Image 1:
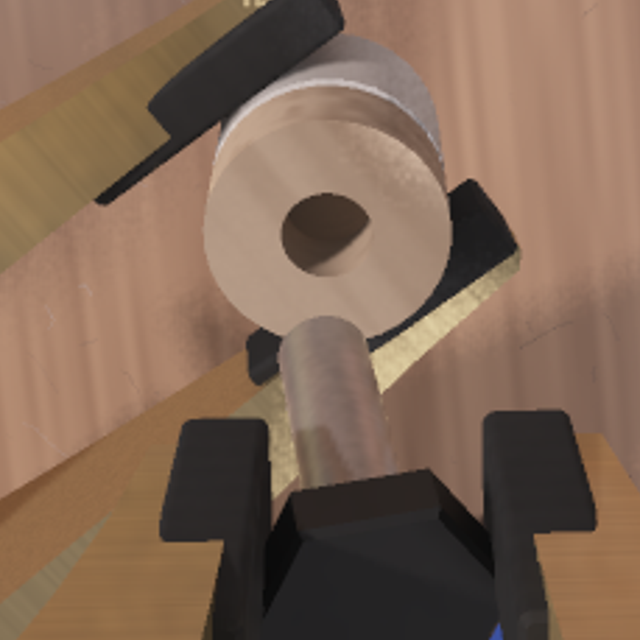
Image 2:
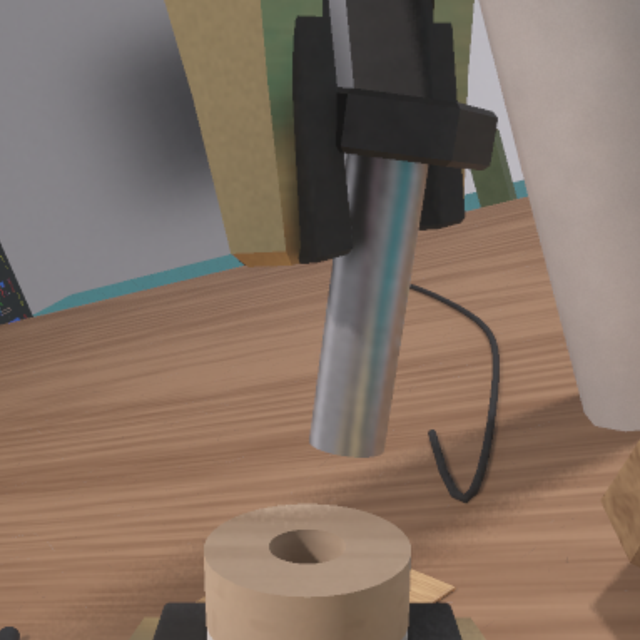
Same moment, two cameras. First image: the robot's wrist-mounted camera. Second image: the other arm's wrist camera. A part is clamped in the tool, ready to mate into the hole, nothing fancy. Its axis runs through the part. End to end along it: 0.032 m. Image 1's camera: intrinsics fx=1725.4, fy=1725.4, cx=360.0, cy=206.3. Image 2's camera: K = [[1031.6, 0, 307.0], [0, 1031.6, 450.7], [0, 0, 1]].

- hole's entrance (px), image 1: (327, 235)
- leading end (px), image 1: (323, 354)
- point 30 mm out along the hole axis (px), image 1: (322, 420)
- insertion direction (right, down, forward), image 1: [-0.01, -0.41, 0.91]
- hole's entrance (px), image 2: (307, 546)
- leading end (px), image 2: (346, 445)
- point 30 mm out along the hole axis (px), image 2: (307, 253)
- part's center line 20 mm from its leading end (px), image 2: (376, 234)
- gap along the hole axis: 12.2 mm
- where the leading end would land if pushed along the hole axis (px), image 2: (344, 559)
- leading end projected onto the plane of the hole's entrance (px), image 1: (325, 285)
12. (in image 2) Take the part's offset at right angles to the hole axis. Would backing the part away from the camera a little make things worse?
No
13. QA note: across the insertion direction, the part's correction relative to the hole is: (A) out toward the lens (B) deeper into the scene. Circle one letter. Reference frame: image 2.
B
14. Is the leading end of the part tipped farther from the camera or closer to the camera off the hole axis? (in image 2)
closer
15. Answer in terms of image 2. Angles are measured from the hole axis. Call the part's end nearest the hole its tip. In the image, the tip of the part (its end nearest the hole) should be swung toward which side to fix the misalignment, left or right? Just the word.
right
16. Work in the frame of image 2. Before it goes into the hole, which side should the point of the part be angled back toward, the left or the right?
It should be angled back toward the right.
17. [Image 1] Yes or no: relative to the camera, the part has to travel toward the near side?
Yes
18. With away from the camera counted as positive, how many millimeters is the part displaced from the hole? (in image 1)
4.8 mm
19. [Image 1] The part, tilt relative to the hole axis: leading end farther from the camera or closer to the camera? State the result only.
closer
